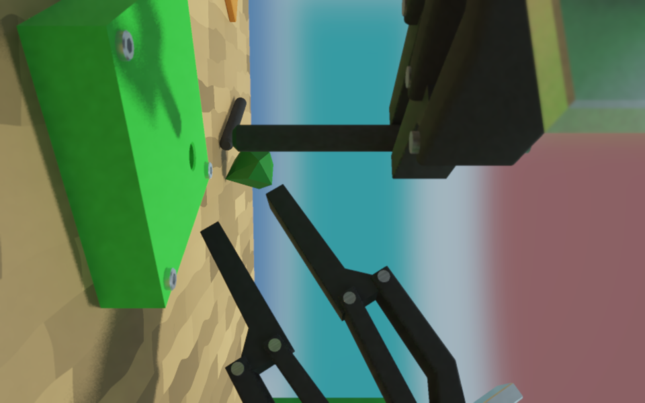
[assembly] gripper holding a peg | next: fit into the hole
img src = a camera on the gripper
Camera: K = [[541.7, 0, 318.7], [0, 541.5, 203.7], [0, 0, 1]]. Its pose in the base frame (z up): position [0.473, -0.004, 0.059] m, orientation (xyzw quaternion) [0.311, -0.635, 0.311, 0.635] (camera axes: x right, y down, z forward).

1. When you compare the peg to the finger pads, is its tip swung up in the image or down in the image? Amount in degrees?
0°
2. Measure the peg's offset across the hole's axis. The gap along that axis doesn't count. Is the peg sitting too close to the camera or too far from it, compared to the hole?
Too close
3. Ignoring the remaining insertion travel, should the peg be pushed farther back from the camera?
Yes.
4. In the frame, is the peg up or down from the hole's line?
It's up from the line in the frame.
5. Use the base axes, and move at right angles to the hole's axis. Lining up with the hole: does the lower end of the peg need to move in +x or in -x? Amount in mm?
-x, 10.9 mm
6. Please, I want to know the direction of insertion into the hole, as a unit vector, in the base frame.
[0.00, 0.00, -1.00]
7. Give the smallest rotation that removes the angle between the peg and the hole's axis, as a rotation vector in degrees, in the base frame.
[0, 0, 0]
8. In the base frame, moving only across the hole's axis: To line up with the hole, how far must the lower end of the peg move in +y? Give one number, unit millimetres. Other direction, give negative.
-6.5
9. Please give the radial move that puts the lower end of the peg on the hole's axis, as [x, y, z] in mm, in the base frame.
[-10.9, -6.5, 0.0]
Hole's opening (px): (192, 156)
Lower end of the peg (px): (233, 138)
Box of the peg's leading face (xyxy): [231, 129, 234, 146]
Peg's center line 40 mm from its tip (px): (364, 138)
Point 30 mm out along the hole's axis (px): (284, 156)
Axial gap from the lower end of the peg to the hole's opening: 15.2 mm
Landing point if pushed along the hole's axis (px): (183, 138)
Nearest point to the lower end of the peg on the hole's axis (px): (239, 156)
